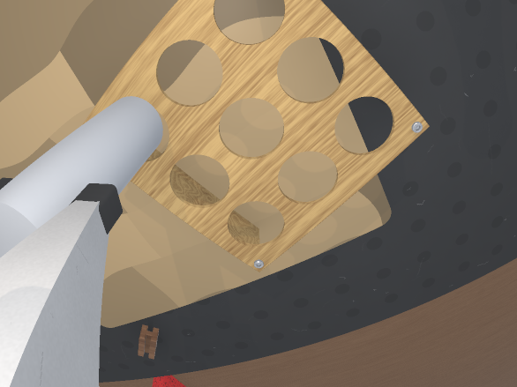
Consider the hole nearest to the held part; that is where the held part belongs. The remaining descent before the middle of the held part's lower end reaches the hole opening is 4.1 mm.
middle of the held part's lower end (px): (134, 126)
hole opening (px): (139, 133)
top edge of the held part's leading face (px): (129, 96)
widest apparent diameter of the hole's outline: 63 px
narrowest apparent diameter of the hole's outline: 55 px
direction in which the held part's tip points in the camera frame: [0.00, -0.41, 0.91]
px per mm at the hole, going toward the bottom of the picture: 2.0
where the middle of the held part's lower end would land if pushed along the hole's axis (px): (137, 123)
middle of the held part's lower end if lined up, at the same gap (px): (136, 136)
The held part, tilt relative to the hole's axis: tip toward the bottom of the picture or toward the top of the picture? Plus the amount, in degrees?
1° up
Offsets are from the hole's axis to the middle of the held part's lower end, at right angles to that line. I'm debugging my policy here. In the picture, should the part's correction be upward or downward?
Downward
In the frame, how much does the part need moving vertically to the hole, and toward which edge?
5.0 mm, toward the bottom edge
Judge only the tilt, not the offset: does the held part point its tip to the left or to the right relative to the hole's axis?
right
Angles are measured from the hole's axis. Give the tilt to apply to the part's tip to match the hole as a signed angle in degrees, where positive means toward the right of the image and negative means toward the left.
-7°
